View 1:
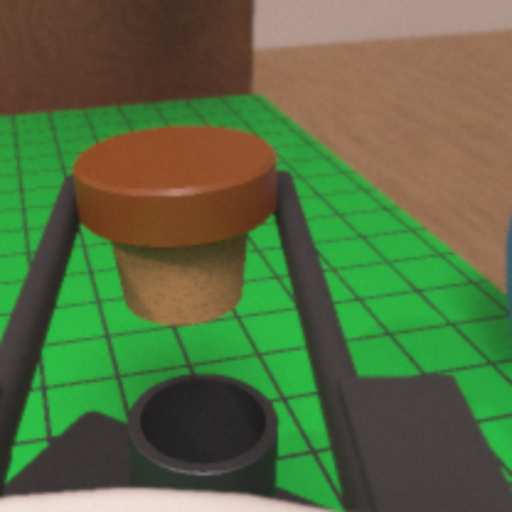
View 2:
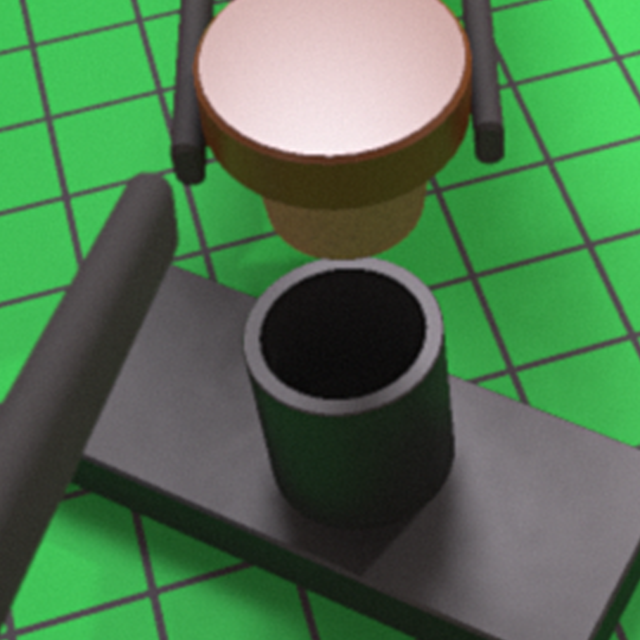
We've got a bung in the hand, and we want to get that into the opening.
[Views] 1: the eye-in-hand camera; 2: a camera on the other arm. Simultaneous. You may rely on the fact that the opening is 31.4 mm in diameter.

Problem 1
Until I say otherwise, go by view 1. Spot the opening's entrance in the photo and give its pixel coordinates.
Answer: (202, 418)

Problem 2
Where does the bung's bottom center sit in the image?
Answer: (183, 293)

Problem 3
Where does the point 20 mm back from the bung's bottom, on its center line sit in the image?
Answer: (178, 214)

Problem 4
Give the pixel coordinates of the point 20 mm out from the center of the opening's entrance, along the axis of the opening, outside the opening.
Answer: (202, 351)

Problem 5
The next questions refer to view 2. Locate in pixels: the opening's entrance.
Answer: (343, 331)

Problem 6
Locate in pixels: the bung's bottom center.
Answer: (345, 199)

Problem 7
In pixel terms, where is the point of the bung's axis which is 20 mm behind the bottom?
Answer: (338, 118)

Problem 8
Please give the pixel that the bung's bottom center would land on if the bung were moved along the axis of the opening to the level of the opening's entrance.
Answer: (365, 329)

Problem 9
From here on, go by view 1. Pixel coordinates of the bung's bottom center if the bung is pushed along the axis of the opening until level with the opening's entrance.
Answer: (186, 418)

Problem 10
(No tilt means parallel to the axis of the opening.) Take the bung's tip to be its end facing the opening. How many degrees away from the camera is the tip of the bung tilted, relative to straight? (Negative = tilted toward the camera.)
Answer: -2°

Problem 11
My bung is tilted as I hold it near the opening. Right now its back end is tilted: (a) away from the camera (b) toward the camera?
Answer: a

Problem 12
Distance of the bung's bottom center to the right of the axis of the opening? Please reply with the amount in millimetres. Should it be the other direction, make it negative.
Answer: -4.1

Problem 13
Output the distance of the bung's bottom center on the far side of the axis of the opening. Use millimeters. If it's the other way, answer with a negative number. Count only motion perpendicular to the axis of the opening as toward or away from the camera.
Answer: -0.1

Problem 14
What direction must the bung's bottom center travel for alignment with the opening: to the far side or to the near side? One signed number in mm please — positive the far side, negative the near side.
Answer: 0.1

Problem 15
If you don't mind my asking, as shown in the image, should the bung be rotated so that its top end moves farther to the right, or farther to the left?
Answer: Its top end should move 2° farther to the right.

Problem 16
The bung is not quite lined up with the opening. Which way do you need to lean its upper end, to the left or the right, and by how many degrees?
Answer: To the right, 2°
